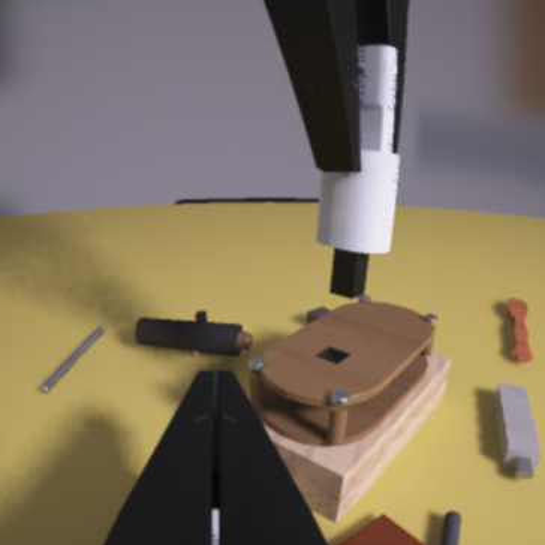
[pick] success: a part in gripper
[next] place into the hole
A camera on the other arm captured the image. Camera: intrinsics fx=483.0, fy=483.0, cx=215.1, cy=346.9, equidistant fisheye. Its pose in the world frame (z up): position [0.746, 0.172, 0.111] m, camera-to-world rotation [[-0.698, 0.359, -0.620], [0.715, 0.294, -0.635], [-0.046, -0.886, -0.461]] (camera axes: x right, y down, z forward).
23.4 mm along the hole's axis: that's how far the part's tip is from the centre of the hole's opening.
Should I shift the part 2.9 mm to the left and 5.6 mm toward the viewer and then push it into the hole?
No. That move goes the wrong way. Tilt the part's upper end 3 degrees to the left and 5 degrees toward the viewer, pivoting on its leading end. Shift the part 2.9 mm to the left and 5.6 mm away from the viewer. Then guide it straight in.

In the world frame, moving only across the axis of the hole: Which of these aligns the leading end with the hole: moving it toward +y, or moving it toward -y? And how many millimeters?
-y, 5.3 mm

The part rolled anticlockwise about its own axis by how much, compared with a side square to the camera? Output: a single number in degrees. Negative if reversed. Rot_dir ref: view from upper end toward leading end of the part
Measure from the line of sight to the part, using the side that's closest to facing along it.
-28

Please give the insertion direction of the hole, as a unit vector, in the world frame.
[0.00, 0.00, -1.00]

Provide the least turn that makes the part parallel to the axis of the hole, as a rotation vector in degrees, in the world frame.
[0, 6, 0]

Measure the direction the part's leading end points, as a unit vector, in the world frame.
[0.11, -0.01, -0.99]

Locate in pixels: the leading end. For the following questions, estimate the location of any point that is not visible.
[346, 293]

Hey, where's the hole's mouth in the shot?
[333, 354]

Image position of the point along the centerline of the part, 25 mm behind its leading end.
[356, 208]

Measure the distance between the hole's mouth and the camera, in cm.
15.7 cm

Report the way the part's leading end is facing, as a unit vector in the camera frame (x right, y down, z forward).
[-0.03, 0.92, 0.40]

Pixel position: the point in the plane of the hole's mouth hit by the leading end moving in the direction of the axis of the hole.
[341, 364]
